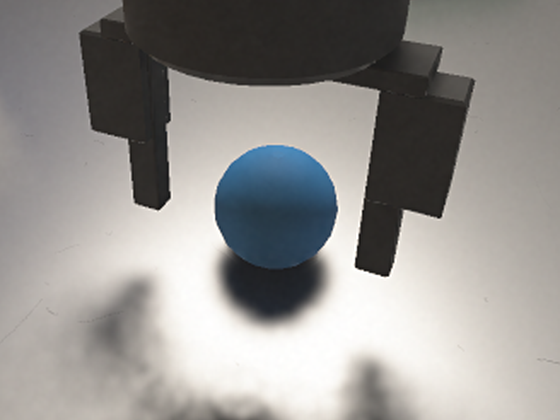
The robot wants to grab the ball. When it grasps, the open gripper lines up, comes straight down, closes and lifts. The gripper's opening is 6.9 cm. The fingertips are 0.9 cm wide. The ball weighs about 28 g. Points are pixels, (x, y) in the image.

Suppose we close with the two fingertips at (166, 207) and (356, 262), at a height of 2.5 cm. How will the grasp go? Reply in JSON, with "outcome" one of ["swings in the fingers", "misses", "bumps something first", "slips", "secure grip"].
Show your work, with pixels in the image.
Way in: clear.
The fingers overlap it by 1.2 cm from their tips.
They meet a corner or a slope.
That's too steep for friction to hold.
Answer: {"outcome": "slips"}
